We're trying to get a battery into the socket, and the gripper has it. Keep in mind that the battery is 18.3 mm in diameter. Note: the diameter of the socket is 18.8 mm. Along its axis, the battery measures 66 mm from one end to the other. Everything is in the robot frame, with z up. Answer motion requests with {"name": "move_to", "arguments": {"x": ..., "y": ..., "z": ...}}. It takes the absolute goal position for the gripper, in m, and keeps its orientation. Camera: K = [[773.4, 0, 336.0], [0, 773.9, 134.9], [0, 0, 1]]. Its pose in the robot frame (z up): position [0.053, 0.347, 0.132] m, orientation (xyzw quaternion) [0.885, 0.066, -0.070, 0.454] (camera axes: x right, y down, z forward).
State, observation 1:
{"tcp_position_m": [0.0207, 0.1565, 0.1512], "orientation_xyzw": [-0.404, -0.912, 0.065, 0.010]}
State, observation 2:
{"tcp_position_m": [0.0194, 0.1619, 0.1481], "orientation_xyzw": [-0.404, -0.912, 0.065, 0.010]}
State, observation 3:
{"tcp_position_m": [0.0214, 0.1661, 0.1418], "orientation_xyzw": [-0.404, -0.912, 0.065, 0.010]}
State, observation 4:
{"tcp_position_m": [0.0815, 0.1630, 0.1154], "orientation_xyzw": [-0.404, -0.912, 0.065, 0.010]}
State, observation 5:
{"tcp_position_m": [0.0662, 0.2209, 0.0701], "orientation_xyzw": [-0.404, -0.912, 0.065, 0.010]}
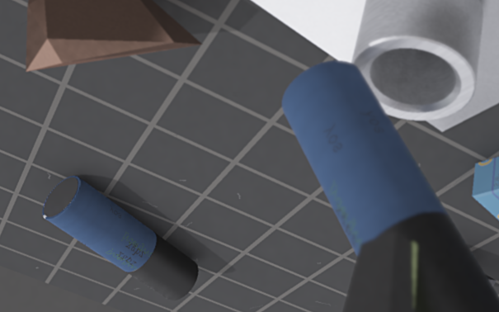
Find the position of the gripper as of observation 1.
[0.0207, 0.1565, 0.1512]
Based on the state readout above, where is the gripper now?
[0.0662, 0.2209, 0.0701]
